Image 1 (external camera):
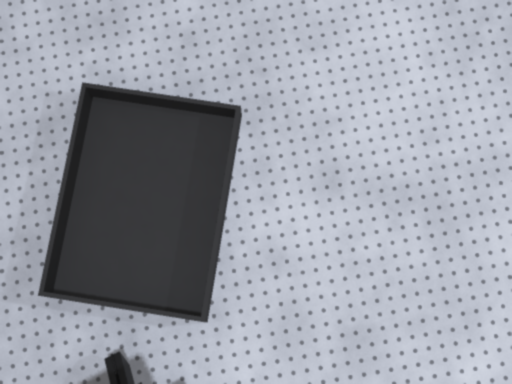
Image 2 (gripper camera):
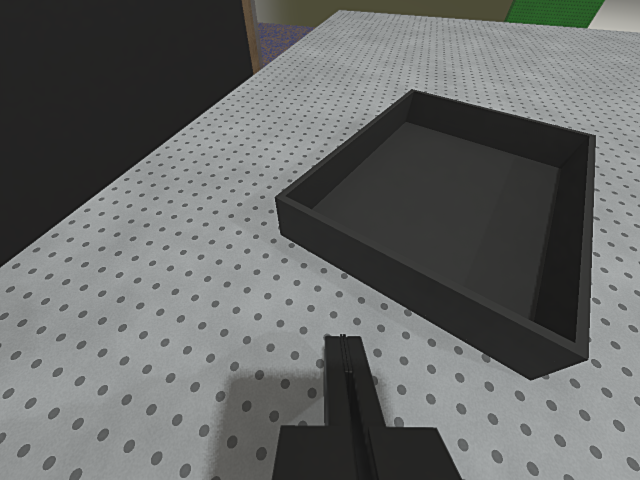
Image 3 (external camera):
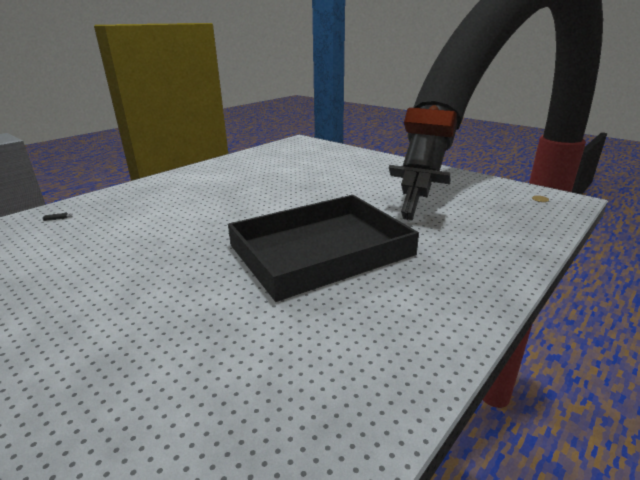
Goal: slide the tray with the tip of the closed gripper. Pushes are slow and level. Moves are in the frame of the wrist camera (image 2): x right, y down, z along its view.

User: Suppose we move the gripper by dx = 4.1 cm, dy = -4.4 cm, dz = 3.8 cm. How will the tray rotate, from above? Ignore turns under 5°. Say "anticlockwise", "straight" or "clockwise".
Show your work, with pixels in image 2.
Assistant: The push goes from [341, 358] to [409, 246].
In image 2, it goes mostly up.
The center of mass is at [445, 189]. Projected to the push's height, it's at [447, 185].
The push's line passes through the center of mass.
Pushing up, through the center of mass, slides it with almost no turn.
Answer: straight

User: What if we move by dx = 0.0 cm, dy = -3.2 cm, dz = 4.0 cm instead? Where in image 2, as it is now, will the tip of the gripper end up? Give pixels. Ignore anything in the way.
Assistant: [335, 268]

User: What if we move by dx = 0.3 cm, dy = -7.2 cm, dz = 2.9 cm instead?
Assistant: [342, 192]

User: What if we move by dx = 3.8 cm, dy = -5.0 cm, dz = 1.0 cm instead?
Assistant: [426, 235]
